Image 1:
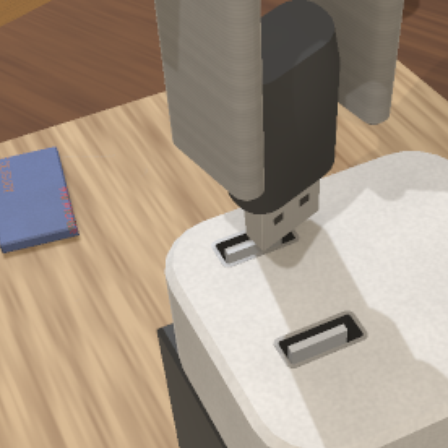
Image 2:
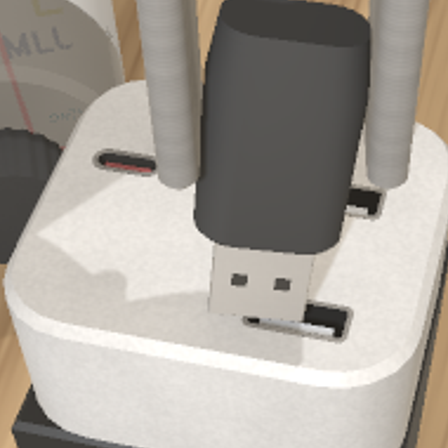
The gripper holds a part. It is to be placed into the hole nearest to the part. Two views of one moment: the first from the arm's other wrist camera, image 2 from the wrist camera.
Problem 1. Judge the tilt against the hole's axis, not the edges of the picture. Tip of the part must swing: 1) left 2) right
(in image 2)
2
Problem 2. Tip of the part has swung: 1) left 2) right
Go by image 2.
1
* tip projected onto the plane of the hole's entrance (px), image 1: [282, 227]
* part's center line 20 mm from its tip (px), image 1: [280, 135]
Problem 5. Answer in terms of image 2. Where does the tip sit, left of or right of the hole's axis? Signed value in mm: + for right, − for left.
-5.4
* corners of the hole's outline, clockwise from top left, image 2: [255, 294], [349, 311], [341, 339], [246, 322]
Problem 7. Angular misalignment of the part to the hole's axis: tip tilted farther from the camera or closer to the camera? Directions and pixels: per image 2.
closer
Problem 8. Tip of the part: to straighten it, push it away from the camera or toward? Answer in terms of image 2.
Away
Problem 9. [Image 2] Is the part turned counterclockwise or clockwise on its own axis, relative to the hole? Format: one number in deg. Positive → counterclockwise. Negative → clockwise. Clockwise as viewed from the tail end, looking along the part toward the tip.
+13
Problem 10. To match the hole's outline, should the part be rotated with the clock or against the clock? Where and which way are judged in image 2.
with
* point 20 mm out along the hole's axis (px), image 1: [251, 138]
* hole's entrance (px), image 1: [255, 241]
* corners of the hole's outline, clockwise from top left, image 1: [214, 244], [282, 219], [296, 238], [227, 264]
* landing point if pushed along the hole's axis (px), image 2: [256, 313]
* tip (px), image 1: [282, 222]
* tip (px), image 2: [255, 307]
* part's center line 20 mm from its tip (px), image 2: [275, 166]
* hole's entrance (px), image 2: [297, 316]
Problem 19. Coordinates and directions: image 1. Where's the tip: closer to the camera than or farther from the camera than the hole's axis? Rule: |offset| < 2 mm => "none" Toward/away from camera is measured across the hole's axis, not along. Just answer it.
farther
